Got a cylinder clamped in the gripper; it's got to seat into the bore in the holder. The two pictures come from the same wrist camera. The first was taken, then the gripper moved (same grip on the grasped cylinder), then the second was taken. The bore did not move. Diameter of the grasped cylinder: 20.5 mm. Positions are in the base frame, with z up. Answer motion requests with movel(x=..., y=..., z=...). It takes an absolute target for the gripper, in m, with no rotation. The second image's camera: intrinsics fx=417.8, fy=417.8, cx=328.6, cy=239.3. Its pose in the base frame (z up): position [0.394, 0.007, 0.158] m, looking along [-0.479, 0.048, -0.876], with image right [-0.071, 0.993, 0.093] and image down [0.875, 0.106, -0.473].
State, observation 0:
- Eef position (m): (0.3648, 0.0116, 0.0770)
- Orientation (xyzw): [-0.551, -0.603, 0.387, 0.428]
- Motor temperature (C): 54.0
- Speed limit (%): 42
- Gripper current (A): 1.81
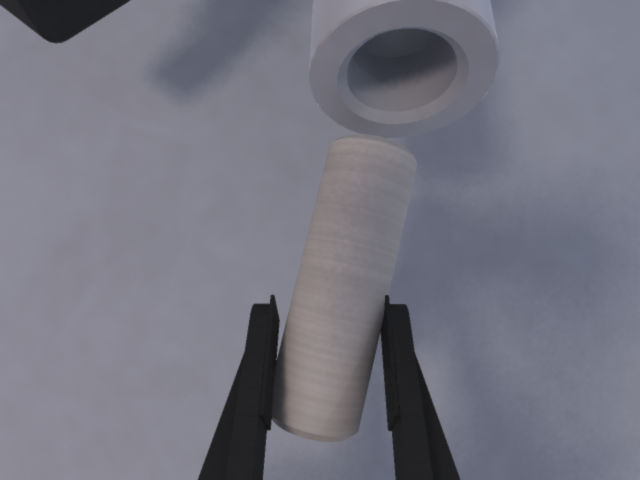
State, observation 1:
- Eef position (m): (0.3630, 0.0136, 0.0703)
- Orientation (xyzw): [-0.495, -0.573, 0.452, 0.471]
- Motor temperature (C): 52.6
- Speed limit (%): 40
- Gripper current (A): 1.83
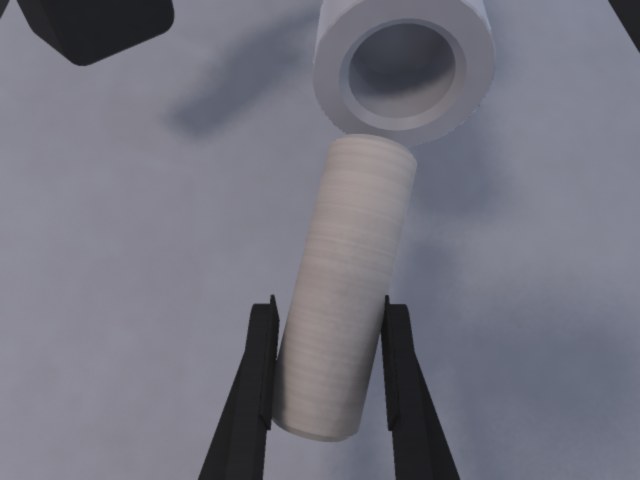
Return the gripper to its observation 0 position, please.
movel(x=0.3648, y=0.0116, z=0.0770)
